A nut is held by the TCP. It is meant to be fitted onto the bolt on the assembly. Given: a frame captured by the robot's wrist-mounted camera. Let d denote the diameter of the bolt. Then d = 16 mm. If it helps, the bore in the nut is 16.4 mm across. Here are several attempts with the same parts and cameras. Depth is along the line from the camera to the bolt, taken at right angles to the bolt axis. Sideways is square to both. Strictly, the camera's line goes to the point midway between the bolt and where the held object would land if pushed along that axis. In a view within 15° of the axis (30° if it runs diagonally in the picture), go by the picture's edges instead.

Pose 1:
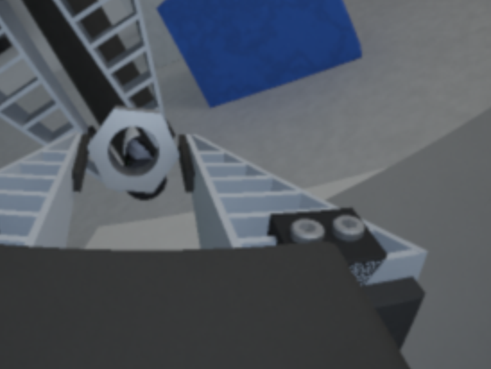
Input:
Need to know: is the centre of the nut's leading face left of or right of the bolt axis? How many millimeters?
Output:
4 mm left
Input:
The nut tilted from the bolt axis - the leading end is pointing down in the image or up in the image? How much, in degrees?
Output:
0°
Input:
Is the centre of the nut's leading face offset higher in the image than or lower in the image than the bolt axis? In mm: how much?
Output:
13 mm higher
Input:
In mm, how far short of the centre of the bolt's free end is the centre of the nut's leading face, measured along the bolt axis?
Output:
Can't tell exactly from nearly end-on: about 0 to 13 mm. A side view would settle it.

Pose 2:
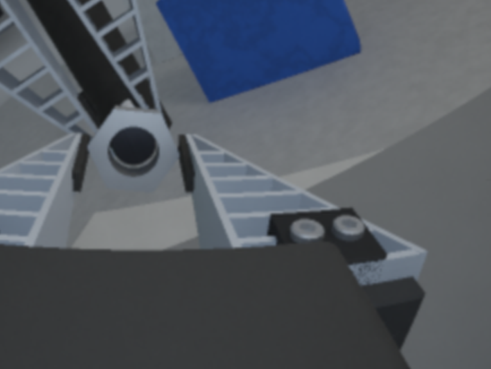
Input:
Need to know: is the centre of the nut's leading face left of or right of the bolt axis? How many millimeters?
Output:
0 mm
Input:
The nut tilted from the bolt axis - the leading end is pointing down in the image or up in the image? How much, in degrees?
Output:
0°
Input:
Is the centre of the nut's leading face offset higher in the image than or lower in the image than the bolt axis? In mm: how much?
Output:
0 mm
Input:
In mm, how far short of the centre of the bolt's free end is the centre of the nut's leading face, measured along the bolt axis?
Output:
Can't tell exactly from nearly end-on: about 0 to 14 mm. A side view would settle it.

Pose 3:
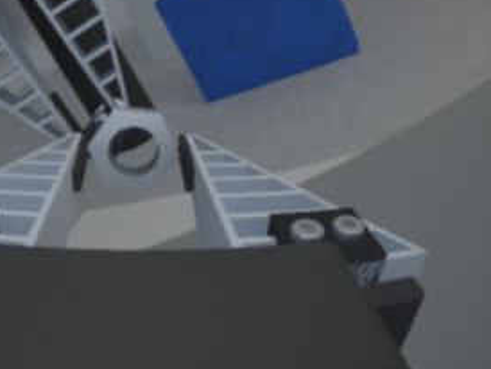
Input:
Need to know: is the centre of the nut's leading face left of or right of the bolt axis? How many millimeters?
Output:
12 mm right
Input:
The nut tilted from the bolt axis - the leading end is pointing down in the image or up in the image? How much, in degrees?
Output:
0°
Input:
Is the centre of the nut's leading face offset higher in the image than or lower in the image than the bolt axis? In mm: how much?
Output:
0 mm
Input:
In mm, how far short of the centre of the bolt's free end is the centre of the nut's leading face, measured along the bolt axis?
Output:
Can't tell exactly from nearly end-on: about 3 to 21 mm. A side view would settle it.

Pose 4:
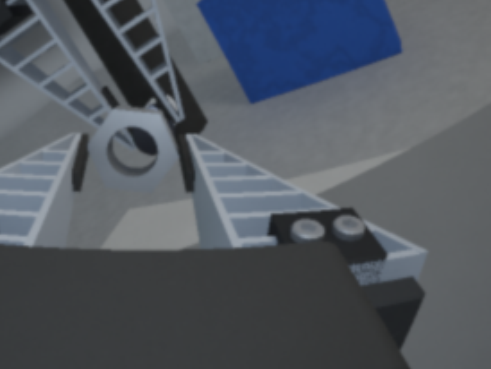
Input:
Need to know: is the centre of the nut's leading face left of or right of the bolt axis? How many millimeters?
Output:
5 mm left
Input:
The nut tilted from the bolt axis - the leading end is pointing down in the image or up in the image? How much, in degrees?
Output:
0°
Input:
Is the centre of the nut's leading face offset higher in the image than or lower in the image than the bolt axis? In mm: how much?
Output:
2 mm lower
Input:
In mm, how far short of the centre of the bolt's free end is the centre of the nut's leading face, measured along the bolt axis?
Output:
Can't tell exactly from nearly end-on: about 5 to 23 mm. A side view would settle it.

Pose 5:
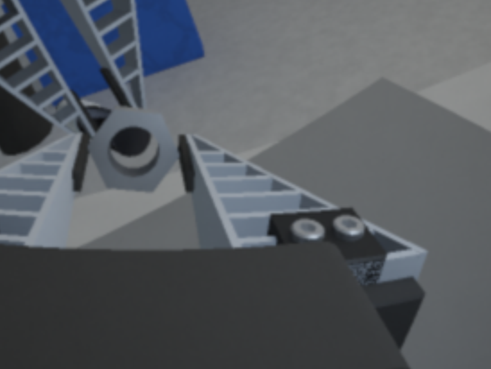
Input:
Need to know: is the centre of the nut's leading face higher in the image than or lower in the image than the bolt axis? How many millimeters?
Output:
2 mm lower
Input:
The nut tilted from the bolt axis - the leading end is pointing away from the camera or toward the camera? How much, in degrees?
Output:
19° away
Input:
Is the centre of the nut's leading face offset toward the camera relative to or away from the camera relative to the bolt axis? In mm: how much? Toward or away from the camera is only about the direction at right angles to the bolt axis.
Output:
3 mm toward
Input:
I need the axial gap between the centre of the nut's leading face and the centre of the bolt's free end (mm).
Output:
12

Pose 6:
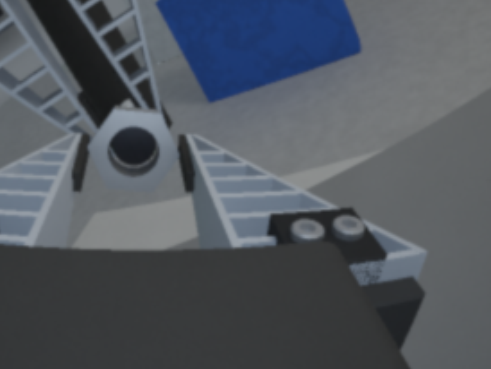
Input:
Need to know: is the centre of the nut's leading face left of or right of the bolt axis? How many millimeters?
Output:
0 mm
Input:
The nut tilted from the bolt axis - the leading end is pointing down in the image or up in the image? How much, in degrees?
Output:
0°
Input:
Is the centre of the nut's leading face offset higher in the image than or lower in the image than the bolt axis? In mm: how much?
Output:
0 mm
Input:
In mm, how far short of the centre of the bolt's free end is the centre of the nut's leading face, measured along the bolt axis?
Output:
Can't tell exactly from nearly end-on: about 0 to 13 mm. A side view would settle it.

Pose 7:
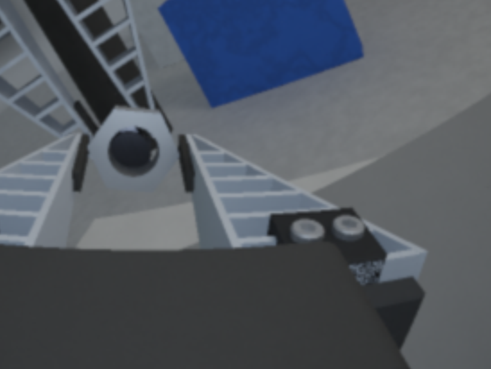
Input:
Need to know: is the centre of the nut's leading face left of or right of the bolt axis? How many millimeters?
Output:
2 mm right
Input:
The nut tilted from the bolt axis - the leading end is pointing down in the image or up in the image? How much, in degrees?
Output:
1° up
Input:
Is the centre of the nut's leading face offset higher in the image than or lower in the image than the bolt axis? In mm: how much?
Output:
3 mm higher
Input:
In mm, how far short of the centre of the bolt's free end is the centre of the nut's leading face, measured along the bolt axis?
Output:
Can't tell exactly from nearly end-on: about 0 to 14 mm. A side view would settle it.

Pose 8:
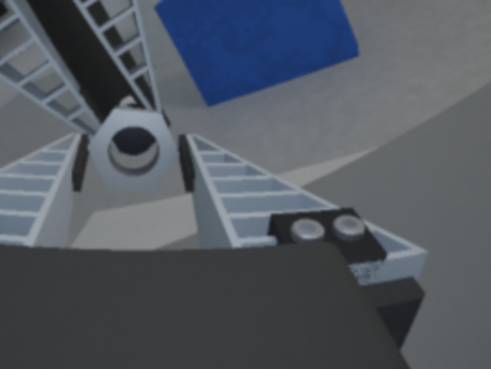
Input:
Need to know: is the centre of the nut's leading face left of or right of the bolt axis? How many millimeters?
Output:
0 mm
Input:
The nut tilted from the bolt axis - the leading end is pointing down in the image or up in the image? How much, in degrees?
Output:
1° down
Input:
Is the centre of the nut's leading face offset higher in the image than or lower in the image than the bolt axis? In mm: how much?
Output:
2 mm lower
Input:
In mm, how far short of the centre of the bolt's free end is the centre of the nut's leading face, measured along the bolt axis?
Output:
Can't tell exactly from nearly end-on: about 3 to 21 mm. A side view would settle it.
